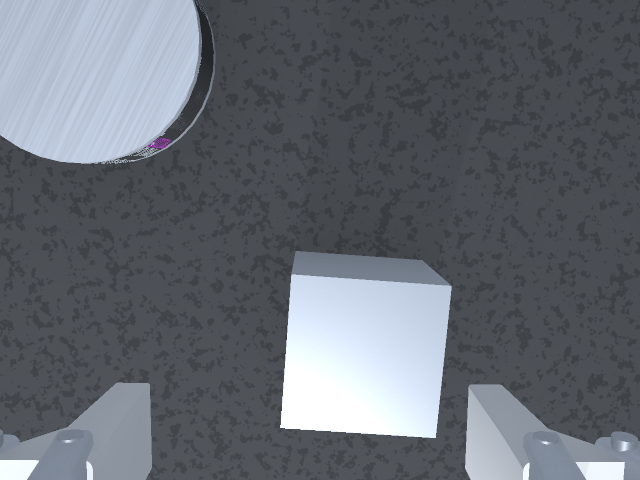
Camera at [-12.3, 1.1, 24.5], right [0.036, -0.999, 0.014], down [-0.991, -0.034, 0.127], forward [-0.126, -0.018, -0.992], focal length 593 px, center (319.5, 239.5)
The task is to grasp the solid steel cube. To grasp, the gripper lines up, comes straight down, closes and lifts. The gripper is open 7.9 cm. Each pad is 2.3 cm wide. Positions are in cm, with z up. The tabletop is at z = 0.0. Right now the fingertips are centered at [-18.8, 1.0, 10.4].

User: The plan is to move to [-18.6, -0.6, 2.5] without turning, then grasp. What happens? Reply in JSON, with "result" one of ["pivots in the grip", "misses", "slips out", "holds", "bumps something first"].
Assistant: {"result": "holds"}
